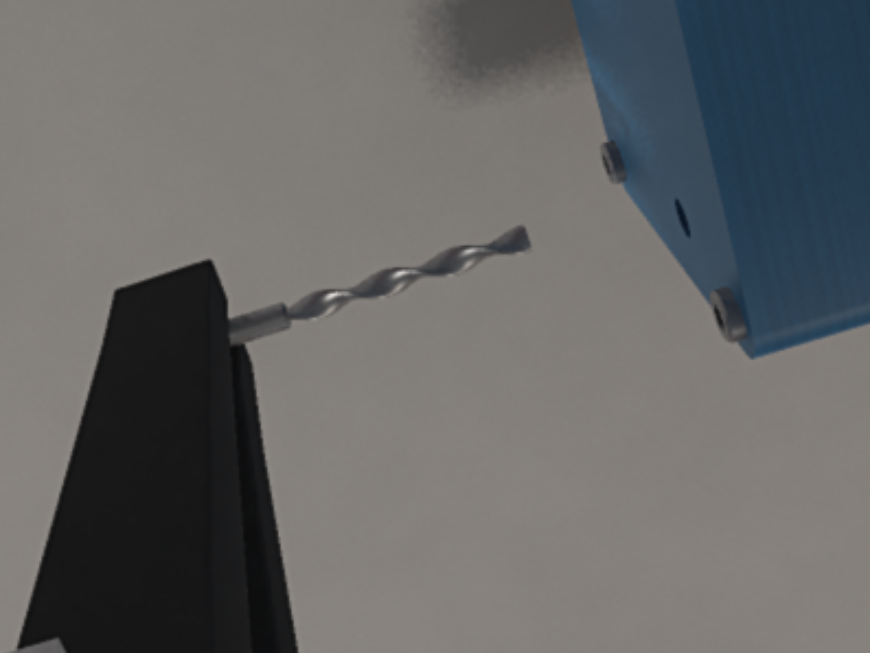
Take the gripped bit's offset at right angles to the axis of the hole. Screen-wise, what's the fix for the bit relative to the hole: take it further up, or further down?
Take it further down on the screen.
